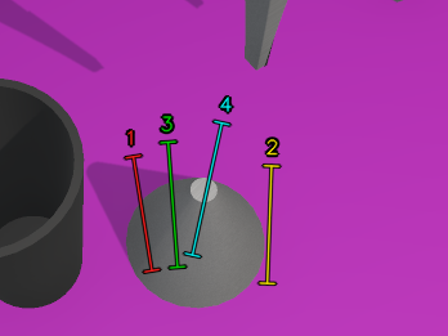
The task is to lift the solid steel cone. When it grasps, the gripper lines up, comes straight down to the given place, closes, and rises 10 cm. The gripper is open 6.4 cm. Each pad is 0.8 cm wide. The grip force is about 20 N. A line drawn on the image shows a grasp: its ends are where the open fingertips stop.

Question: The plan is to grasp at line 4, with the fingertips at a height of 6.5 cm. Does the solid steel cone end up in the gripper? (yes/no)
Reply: no
